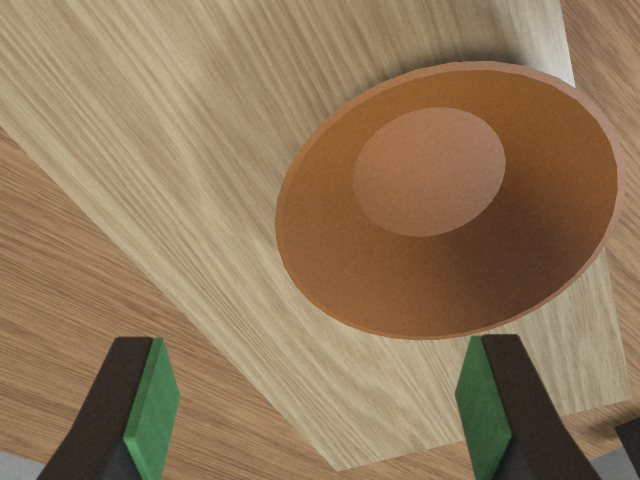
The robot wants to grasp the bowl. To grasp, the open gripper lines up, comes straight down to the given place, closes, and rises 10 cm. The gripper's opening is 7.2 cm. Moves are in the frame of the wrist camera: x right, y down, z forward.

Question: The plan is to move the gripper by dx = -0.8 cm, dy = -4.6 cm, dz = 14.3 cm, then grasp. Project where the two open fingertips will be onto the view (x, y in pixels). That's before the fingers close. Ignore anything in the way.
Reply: [235, 212] and [371, 211]

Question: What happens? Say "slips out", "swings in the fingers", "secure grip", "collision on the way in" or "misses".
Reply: swings in the fingers
